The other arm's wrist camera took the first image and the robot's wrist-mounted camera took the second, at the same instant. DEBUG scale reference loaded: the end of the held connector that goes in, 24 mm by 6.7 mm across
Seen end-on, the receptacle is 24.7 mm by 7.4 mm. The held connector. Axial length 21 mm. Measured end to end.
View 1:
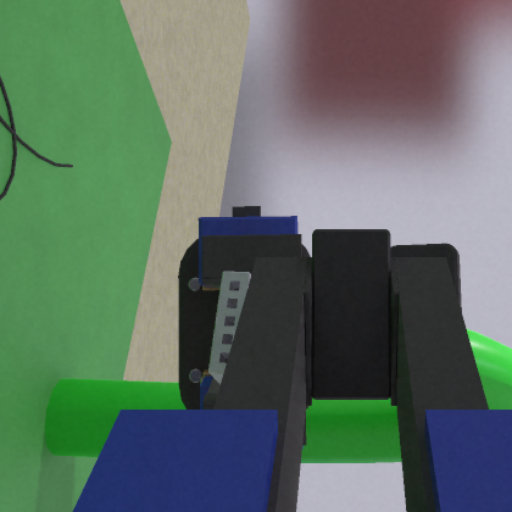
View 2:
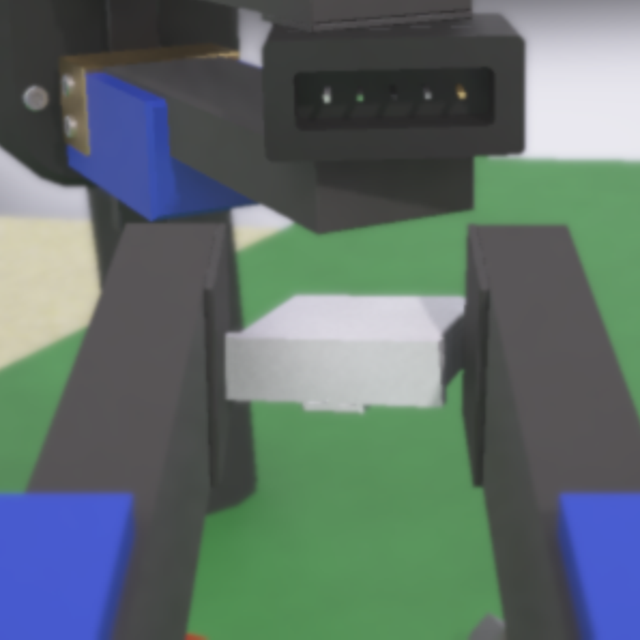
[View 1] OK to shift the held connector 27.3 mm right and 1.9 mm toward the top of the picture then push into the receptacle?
No. Swing the held connector's rear end 4° left and 18° toward the top of the picture, pivoting on its leading end. Roll it 3° clockwise, as seen from its rear end. Then make that move, and guide it straight in.

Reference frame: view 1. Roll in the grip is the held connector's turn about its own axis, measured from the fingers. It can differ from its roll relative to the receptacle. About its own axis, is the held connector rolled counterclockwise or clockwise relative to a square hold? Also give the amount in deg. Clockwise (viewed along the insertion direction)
4° counterclockwise
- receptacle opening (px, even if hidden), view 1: [351, 312]
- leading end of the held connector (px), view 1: [229, 321]
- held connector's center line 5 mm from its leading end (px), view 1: [234, 327]
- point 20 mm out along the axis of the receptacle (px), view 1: [351, 312]
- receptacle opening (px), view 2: [394, 99]
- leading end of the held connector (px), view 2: [385, 322]
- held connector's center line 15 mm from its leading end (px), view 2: [346, 355]
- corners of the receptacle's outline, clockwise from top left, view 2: [293, 72], [494, 66], [495, 126], [295, 131]
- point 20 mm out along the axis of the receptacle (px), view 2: [399, 131]
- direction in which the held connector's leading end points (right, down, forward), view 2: [0.32, -0.12, 0.94]
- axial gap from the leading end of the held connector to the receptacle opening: 4.0 mm
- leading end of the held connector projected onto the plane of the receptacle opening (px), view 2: [384, 311]
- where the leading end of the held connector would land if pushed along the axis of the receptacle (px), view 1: [227, 321]
